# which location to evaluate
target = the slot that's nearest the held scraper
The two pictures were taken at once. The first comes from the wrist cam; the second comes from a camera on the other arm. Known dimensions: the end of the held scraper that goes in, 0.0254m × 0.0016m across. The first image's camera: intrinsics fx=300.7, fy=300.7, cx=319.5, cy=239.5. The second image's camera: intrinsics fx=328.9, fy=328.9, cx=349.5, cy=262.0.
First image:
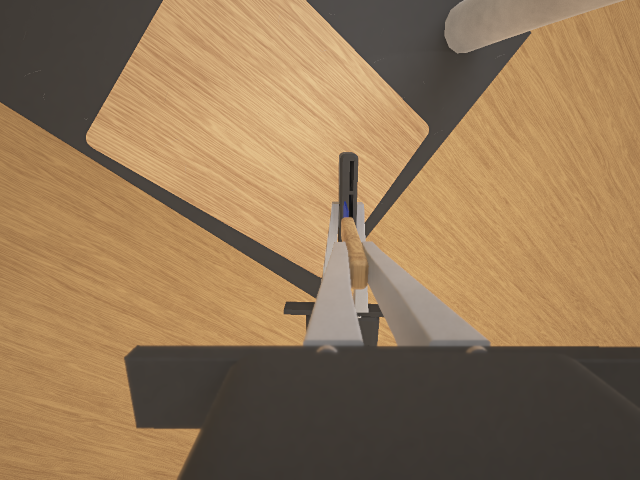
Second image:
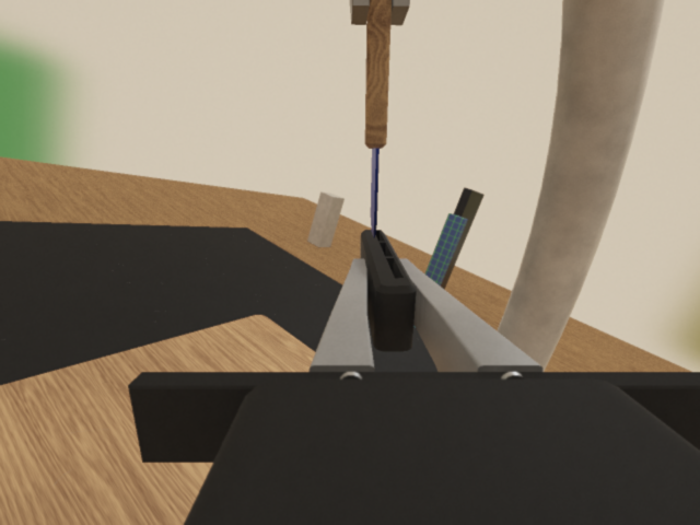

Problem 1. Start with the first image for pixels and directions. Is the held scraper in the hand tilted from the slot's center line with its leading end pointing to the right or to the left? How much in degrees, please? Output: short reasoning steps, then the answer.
Leading end at [343, 213]
50 mm back along its center line: [347, 229]
If it were straight, that would be at [347, 229]
The difference has a component of 0.0 px to the right
At about 1.29 px/mm, that's 0.0 / 1.29 = 0.0 mm
Its tail end leans asin(0.0 / 50) = 0° that way
So: 0°

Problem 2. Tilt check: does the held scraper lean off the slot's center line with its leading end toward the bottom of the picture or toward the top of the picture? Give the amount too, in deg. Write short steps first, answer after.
Leading end at [343, 213]
50 mm back along its center line: [347, 229]
If it were straight, that would be at [347, 229]
The difference has a component of 0.0 px toward the top of the picture
At about 1.24 px/mm, that's 0.0 / 1.24 = 0.0 mm
Its tail end leans asin(0.0 / 50) = 0° that way
So: 0°
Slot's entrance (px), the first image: [350, 208]
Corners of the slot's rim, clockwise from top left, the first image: [349, 194], [353, 194], [352, 222], [348, 222]
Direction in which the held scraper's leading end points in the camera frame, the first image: [0.02, -0.33, 0.94]
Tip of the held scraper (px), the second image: [373, 234]
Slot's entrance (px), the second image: [385, 248]
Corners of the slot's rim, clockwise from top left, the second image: [379, 242], [385, 242], [392, 256], [385, 256]
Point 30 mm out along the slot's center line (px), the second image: [387, 193]
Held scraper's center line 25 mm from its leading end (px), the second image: [374, 186]
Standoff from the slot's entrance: 8.8 mm
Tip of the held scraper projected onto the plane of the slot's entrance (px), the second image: [372, 250]
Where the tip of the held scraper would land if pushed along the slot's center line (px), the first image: [343, 211]

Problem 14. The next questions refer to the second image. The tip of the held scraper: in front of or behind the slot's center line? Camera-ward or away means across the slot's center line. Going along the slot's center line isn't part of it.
In front

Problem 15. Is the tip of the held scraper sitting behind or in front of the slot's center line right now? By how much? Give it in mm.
3.1 mm in front
